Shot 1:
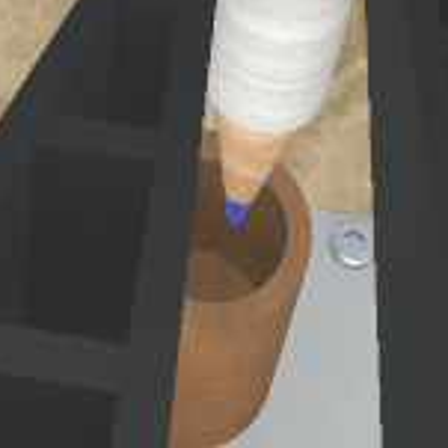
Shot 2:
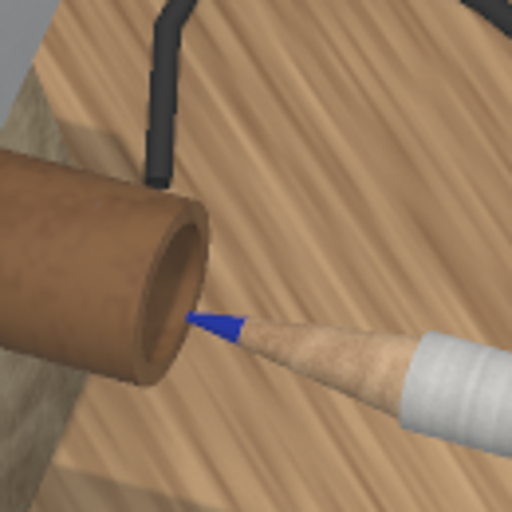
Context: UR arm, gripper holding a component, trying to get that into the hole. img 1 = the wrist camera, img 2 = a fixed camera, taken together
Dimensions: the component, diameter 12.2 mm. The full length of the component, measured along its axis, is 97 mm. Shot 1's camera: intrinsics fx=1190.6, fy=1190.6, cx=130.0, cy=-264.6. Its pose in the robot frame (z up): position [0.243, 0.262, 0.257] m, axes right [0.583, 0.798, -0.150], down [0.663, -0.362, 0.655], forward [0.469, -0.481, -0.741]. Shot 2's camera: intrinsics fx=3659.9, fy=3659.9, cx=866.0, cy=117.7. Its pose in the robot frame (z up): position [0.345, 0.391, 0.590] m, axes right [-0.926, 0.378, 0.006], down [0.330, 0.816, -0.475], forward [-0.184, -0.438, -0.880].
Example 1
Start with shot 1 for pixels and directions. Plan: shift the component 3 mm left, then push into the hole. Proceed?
Yes. It's already straight, so go ahead.
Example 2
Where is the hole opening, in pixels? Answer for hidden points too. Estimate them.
(209,222)
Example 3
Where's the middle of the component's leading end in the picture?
(234,219)
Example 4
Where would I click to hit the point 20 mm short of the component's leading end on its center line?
(253,125)
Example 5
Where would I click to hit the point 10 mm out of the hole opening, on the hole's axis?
(217,179)
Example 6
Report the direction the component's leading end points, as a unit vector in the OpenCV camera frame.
[-0.04, 0.74, 0.67]
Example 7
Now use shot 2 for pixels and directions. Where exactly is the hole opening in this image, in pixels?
(172,294)
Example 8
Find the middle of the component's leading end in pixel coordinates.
(187,316)
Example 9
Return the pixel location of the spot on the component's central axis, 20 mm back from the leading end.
(344,359)
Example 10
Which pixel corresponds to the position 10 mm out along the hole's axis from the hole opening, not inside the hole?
(249,315)
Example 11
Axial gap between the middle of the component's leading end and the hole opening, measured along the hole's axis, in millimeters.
3 mm
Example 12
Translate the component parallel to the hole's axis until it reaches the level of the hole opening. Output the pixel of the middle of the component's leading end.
(163,309)
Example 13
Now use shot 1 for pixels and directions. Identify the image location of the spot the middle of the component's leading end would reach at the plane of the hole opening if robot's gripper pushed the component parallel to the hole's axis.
(231,232)
